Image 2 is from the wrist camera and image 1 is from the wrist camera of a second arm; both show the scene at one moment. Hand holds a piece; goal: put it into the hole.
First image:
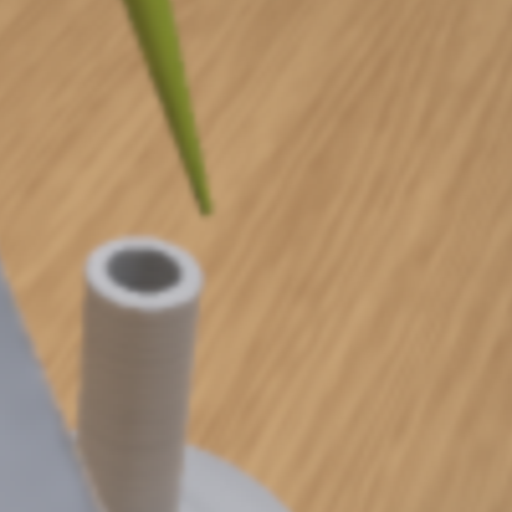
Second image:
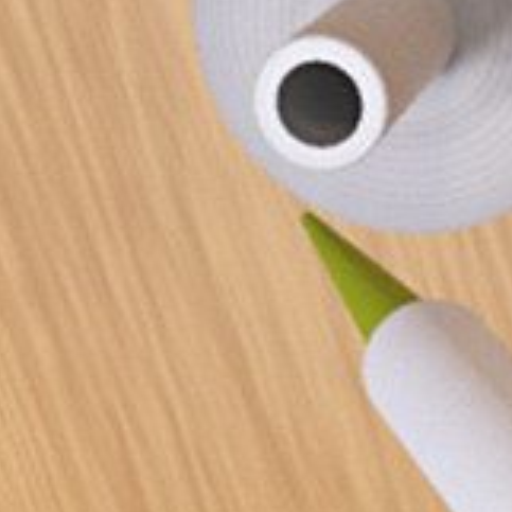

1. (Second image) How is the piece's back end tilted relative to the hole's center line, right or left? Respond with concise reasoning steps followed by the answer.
Tip at (308, 218)
50 mm back along its center line: (438, 374)
If it were straight, that would be at (180, 365)
The difference has a component of 244.8 px right
At about 11.47 px/mm, that's 244.8 / 11.47 = 21.3 mm
Its back end leans asin(21.3 / 50) = 25° that way, so its tip points left
=> Right
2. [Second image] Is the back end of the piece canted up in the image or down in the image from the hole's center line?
Down
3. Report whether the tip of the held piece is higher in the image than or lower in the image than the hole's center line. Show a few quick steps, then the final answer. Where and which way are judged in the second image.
Tip at (308, 218), hole at (319, 104)
Gap along the axis ≈ 3.3 mm
Pushed straight in, it lands at (314, 211)
Its miss has a component of 107.2 px down in the image
Scale that way ≈ 9.18 px/mm
Offset = 107.2 / 9.18 = 11.7 mm
=> Lower
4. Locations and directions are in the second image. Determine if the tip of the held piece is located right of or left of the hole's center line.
Left
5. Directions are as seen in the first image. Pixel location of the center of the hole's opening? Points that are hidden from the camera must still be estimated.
(143, 270)
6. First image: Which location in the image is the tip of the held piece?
(207, 214)
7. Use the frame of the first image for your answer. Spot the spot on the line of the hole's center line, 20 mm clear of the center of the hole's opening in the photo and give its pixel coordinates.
(153, 138)
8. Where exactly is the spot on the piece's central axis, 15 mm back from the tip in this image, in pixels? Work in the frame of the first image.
(176, 106)
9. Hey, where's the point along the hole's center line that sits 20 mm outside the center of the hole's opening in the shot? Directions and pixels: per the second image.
(275, 145)
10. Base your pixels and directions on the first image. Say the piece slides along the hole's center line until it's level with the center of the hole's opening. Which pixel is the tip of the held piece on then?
(205, 234)
